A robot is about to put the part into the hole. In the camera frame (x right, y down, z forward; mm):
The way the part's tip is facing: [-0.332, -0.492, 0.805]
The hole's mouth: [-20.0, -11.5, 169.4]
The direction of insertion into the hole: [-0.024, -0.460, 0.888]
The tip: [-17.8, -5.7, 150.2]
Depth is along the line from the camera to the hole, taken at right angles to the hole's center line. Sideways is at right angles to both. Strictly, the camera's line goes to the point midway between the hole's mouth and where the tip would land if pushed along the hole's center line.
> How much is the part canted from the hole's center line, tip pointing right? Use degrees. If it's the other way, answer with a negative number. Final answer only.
-18

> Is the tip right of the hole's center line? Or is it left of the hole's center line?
Right

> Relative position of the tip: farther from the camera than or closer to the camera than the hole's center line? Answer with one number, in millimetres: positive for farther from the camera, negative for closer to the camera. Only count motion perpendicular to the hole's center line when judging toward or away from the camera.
-4.0
